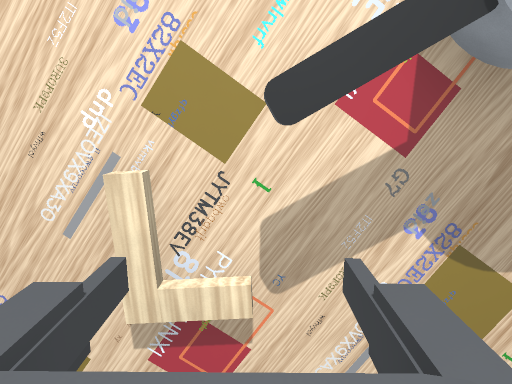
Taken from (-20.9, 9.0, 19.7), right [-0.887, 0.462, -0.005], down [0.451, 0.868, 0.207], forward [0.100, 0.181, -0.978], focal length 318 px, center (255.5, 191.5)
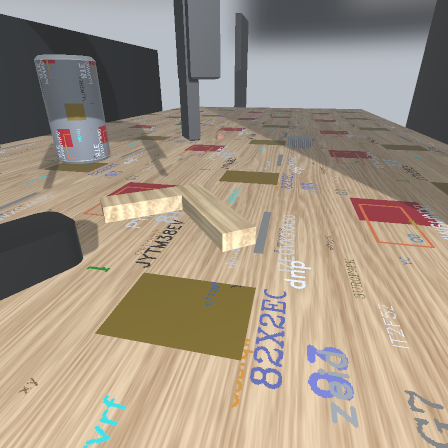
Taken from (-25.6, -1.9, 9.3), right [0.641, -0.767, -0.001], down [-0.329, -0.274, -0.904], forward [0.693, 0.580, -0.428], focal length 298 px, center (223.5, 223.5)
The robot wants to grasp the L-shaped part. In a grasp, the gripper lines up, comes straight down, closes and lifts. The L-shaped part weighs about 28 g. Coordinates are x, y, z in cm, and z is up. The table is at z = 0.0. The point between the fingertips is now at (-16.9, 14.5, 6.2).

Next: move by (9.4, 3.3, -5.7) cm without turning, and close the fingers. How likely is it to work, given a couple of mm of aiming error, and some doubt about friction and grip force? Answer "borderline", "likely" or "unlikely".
unlikely
